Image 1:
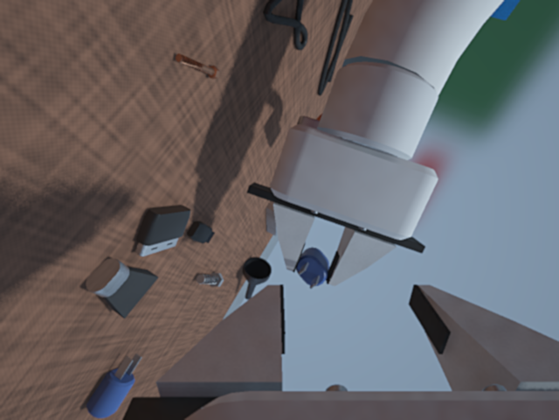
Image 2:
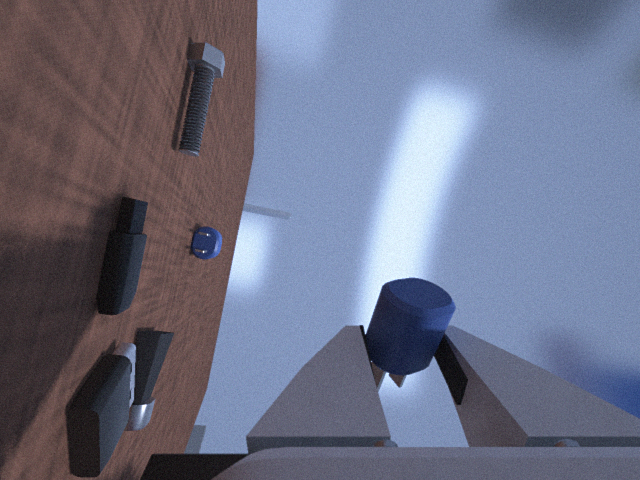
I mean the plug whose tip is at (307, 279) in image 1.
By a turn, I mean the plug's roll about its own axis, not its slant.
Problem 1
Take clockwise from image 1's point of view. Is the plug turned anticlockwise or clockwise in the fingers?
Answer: clockwise
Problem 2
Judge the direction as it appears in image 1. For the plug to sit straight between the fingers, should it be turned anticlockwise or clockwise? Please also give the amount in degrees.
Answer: 29 degrees anticlockwise
